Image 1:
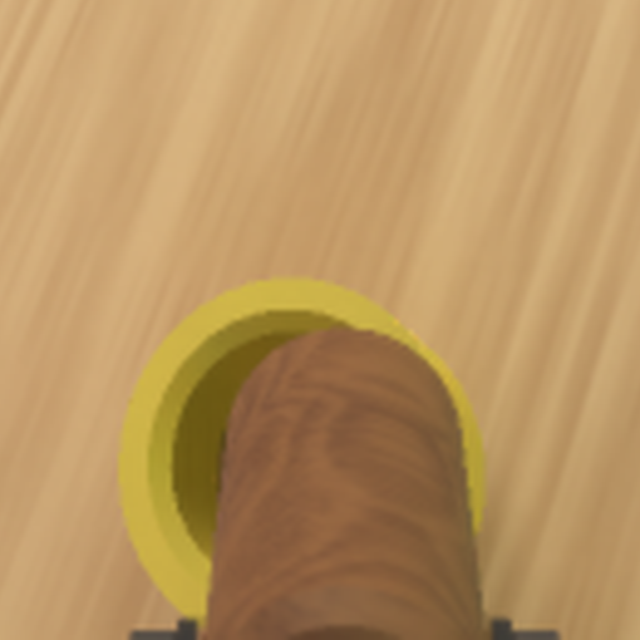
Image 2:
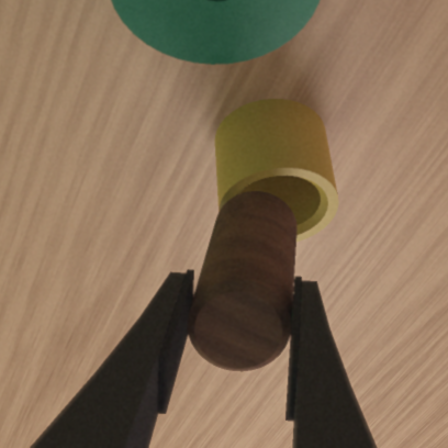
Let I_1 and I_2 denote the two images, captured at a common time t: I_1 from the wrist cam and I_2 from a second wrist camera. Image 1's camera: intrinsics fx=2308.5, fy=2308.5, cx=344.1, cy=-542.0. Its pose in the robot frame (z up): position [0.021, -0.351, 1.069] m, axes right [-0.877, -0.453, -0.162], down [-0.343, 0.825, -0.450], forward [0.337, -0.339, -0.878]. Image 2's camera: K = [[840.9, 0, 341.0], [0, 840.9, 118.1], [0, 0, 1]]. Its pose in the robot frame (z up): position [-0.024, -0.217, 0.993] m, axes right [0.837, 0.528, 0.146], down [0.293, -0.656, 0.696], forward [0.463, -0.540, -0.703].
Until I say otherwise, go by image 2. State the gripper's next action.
Swing the held shaft's back end 6° right and 28° away from the camera, pivoting on its tip. Shift the held shaft 5.6 mm right and 0.7 mm towards the camera. Then guide it straight in.
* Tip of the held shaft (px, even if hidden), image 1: (344, 437)
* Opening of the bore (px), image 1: (285, 458)
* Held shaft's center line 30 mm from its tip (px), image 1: (344, 626)
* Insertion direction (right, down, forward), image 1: [0.16, 0.45, 0.88]
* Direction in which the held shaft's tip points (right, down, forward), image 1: [0.00, 0.00, 1.00]
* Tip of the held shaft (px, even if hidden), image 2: (256, 226)
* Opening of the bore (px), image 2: (279, 208)
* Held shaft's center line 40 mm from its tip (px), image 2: (241, 315)
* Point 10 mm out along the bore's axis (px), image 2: (283, 242)
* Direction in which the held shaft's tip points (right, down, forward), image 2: [-0.02, -0.29, 0.96]
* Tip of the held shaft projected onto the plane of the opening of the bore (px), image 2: (255, 213)
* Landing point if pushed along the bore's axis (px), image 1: (352, 441)
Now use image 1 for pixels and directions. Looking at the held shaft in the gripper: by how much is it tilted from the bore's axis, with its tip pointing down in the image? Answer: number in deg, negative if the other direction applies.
-27
